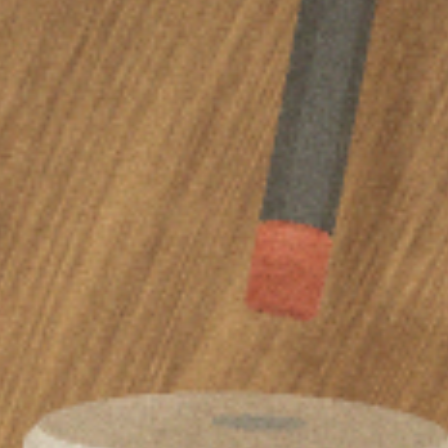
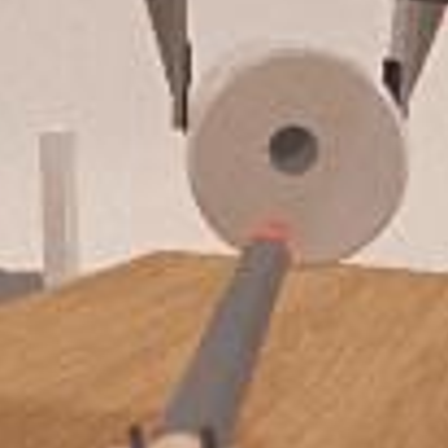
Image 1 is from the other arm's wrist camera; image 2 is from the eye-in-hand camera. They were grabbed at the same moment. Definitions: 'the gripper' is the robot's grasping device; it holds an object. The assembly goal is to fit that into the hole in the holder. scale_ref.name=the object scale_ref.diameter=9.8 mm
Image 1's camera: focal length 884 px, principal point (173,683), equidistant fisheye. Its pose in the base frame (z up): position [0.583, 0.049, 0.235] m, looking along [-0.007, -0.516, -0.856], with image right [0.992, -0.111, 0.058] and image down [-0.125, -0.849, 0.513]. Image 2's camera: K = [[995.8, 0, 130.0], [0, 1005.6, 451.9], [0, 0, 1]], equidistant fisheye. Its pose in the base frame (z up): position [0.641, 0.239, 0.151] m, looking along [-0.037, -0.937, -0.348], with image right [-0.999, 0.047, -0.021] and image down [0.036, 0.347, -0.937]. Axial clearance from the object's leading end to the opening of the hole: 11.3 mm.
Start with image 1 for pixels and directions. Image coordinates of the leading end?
(279,315)

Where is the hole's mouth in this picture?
(259,422)

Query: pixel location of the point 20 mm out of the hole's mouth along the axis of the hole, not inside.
(262,244)

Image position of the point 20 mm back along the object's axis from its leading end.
(307,170)

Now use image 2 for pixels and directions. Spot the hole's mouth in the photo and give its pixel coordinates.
(293,150)

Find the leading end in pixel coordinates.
(272,241)

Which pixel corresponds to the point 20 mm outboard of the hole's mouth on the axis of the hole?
(302,164)

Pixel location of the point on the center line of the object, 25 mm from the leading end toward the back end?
(258,275)

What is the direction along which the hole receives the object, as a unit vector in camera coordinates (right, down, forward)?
[0.07, -0.42, 0.91]

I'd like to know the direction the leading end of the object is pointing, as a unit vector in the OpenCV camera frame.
[0.24, -0.45, 0.86]

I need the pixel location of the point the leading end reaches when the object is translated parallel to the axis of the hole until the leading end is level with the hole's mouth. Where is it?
(269,230)

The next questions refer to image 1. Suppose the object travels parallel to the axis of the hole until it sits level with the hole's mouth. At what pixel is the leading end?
(277,400)

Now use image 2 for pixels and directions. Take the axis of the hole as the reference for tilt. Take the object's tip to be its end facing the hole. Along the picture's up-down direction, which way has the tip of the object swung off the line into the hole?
Upward

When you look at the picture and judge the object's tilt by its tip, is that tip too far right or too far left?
The tip is too far right.

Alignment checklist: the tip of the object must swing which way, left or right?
left

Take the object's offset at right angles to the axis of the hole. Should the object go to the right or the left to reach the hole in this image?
The right

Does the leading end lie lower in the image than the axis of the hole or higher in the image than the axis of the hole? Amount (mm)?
Lower, 18 mm

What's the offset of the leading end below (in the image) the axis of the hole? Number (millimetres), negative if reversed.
18

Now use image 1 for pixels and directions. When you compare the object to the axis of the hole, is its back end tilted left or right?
Right

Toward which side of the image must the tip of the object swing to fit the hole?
Right
